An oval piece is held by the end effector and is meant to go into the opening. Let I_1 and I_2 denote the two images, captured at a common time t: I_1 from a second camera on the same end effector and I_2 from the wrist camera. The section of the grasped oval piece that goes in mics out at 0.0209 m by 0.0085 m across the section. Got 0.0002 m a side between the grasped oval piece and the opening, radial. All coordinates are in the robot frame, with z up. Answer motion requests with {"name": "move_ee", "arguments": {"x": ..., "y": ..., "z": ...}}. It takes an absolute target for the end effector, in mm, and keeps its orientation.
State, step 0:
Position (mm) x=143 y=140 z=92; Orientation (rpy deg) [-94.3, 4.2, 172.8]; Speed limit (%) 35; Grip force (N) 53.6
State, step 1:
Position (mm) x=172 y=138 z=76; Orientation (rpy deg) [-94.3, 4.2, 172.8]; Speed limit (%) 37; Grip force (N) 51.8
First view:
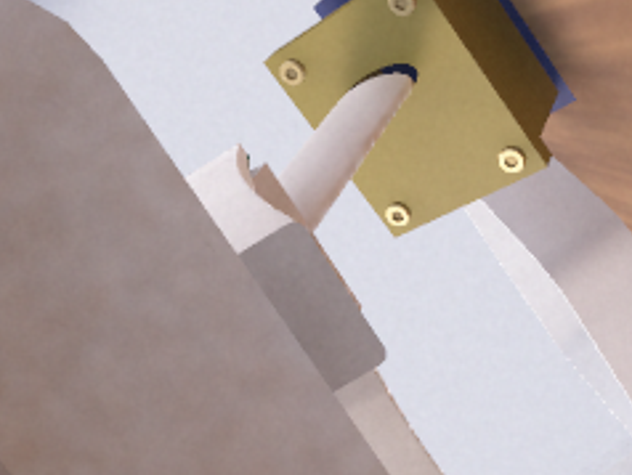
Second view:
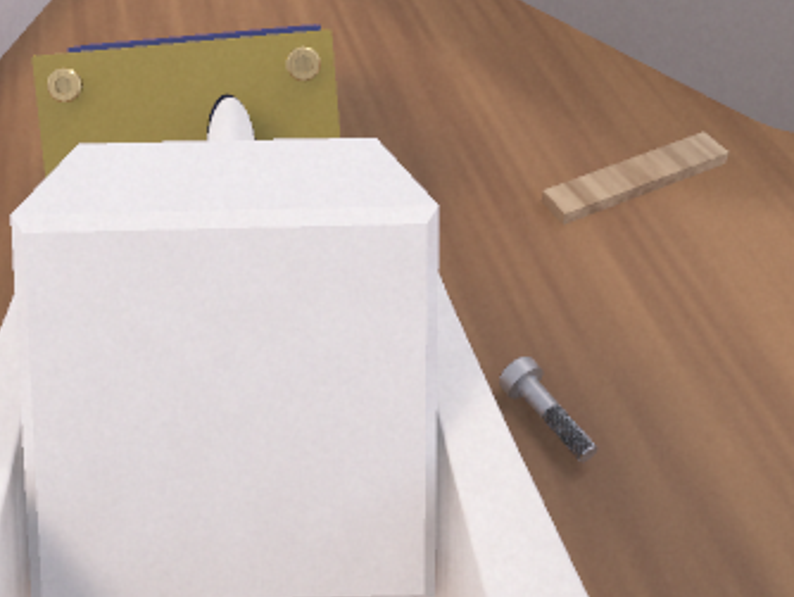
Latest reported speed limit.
37%
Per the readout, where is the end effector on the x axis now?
172 mm
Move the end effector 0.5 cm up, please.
{"name": "move_ee", "arguments": {"x": 172, "y": 138, "z": 81}}
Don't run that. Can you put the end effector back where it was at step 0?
{"name": "move_ee", "arguments": {"x": 143, "y": 140, "z": 92}}
